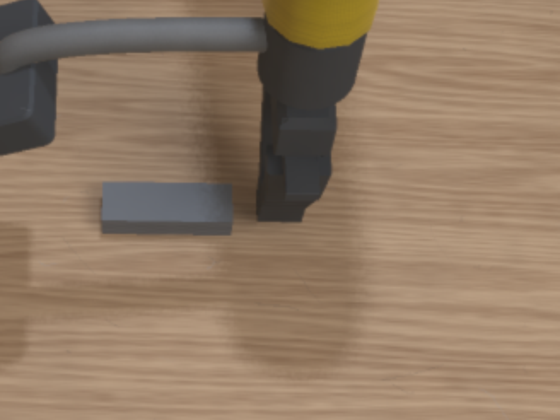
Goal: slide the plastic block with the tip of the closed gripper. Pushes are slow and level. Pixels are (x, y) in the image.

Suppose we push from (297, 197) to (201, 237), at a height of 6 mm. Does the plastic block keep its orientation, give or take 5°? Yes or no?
No
